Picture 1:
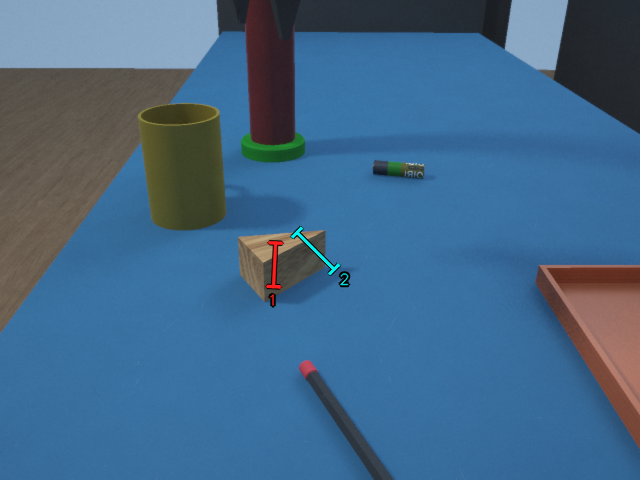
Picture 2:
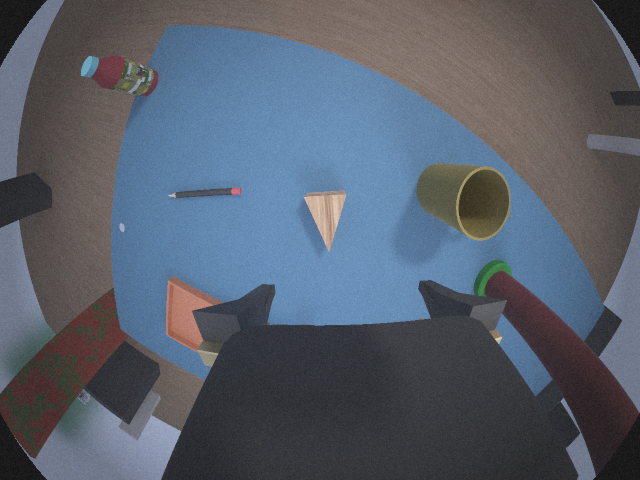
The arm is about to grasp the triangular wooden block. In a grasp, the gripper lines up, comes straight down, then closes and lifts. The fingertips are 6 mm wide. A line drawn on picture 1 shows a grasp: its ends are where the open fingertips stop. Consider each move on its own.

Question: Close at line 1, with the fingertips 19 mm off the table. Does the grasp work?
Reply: Yes.

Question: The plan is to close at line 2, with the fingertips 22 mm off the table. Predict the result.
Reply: It's held firmly, and lifts cleanly.
